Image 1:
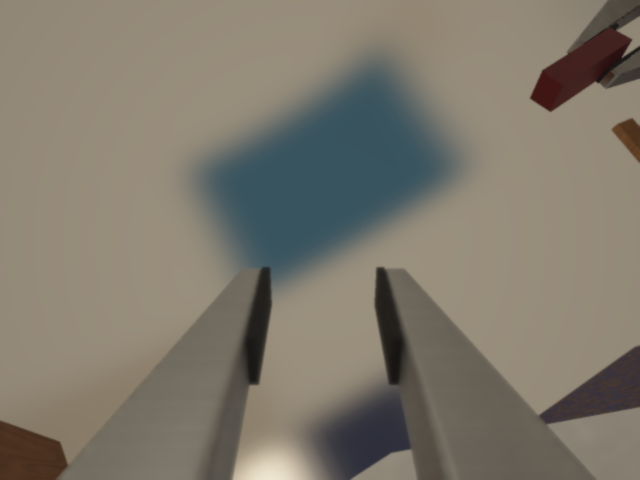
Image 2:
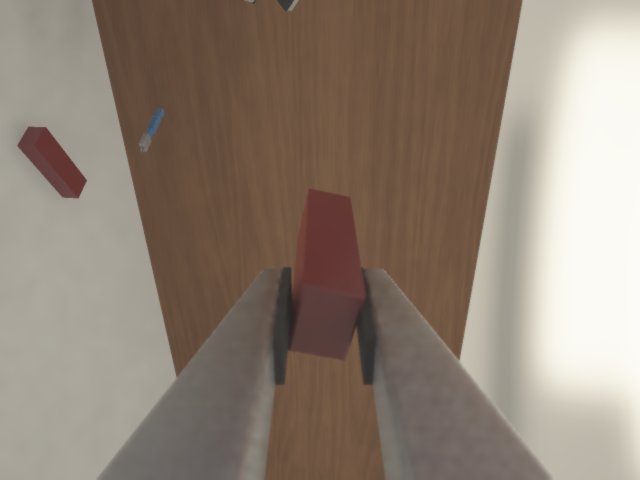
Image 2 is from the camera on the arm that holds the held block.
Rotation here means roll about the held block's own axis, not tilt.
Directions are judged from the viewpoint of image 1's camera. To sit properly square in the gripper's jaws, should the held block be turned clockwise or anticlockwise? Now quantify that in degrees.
12° clockwise
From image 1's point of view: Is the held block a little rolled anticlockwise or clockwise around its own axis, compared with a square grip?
Anticlockwise
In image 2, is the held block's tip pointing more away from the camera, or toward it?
Away
